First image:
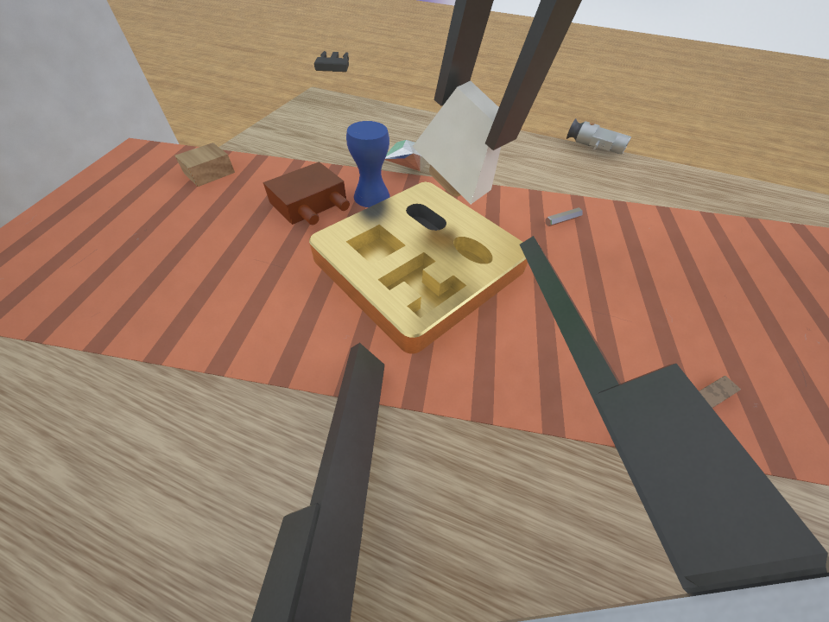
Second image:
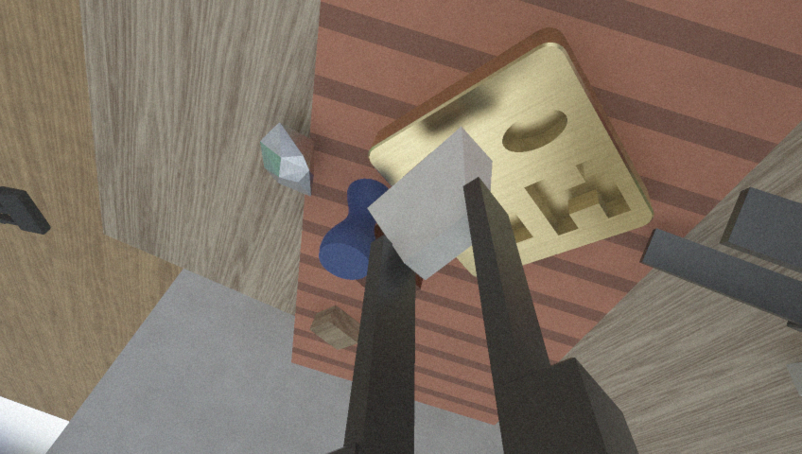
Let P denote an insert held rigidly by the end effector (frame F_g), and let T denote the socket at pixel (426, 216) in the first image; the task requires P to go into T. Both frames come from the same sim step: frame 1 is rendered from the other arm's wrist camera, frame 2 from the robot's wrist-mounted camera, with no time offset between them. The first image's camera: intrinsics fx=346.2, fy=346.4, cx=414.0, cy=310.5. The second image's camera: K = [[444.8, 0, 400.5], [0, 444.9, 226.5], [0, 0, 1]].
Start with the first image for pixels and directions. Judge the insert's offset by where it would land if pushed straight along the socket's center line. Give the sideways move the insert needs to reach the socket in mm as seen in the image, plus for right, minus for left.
-11.1 mm

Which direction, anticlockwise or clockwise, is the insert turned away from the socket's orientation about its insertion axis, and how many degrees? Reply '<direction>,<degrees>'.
anticlockwise,5

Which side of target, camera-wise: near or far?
Far.

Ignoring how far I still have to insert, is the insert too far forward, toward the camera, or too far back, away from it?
It's too far back.

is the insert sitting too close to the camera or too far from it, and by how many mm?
too far from the camera, 12.0 mm

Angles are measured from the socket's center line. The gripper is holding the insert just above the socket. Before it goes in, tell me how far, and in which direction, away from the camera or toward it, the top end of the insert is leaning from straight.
14 degrees, toward the camera

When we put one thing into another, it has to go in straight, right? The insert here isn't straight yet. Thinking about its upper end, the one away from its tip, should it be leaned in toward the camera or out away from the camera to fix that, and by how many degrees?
Out away from the camera, 14 degrees.

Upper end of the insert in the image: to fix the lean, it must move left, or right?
left

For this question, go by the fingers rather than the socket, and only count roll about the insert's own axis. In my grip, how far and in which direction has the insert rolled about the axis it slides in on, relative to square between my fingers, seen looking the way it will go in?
5° counterclockwise

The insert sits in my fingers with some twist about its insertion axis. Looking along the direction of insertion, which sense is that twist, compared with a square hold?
Counterclockwise
